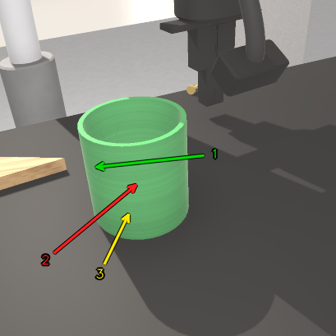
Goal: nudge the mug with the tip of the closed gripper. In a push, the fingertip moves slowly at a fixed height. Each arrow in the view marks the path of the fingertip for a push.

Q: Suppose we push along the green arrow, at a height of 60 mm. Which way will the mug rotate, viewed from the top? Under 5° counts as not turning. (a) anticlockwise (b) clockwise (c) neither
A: b
